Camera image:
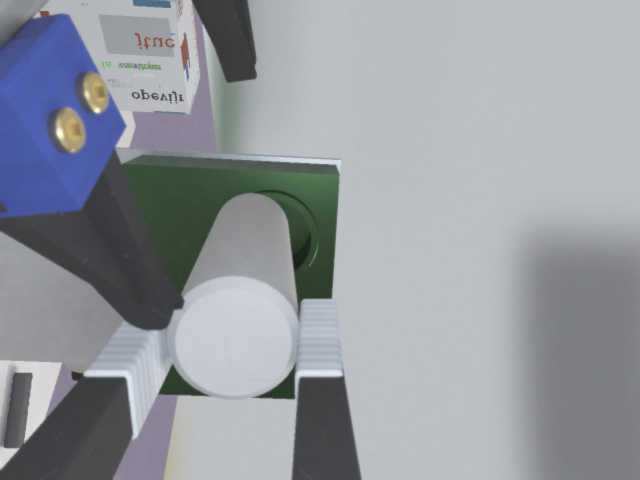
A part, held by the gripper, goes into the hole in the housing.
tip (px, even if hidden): (252, 228)
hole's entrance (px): (270, 239)
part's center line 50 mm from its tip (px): (246, 266)
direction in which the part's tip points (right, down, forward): [-0.08, -0.24, 0.97]
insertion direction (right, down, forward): [-0.02, -0.27, 0.96]
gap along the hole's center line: 0.1 cm
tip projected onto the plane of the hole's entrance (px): (252, 227)
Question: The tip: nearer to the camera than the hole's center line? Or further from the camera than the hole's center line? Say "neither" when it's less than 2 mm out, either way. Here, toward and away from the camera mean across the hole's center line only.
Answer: nearer
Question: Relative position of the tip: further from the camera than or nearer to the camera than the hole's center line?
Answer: nearer
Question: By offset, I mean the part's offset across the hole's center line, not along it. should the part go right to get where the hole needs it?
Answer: yes
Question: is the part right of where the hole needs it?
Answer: no
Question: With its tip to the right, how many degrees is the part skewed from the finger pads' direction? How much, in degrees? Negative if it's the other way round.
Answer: -5
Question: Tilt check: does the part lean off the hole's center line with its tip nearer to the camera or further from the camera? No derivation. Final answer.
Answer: further
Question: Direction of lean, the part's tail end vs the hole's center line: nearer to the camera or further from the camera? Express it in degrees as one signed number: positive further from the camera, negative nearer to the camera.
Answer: -2
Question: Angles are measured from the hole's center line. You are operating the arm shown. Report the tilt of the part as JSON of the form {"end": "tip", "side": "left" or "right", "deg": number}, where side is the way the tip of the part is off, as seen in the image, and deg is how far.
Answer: {"end": "tip", "side": "left", "deg": 3}
